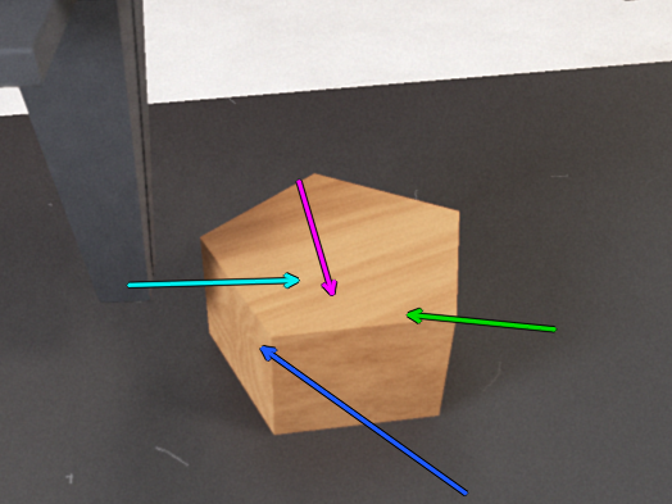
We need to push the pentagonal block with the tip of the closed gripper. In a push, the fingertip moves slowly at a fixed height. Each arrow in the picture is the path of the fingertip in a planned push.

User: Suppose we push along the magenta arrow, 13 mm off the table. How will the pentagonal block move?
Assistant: It slides along with almost no turn.
